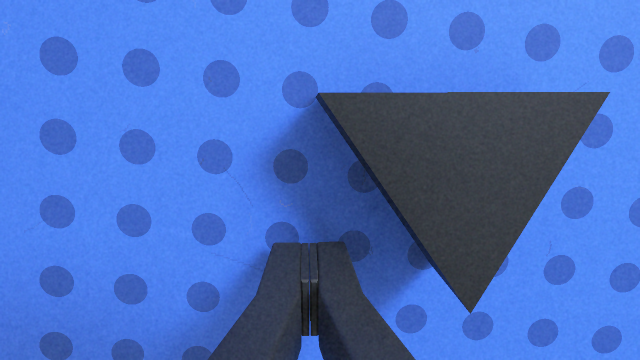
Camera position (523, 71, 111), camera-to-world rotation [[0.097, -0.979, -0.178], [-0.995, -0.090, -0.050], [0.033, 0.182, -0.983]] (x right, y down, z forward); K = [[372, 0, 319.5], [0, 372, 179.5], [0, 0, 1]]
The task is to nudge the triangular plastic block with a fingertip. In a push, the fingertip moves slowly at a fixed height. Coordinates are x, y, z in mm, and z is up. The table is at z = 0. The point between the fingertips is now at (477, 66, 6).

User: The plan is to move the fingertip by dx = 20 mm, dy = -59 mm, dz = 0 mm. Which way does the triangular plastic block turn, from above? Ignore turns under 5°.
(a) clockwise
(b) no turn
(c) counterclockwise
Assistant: c

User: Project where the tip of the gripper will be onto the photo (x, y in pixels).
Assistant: (512, 220)

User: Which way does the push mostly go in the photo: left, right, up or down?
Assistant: right

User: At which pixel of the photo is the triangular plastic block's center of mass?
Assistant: (443, 162)

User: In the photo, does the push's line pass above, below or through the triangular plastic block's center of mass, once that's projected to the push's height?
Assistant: Below it

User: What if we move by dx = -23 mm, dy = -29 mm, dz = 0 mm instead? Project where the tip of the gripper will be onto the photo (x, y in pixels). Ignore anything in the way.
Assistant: (393, 342)

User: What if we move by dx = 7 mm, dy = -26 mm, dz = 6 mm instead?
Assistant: (402, 261)
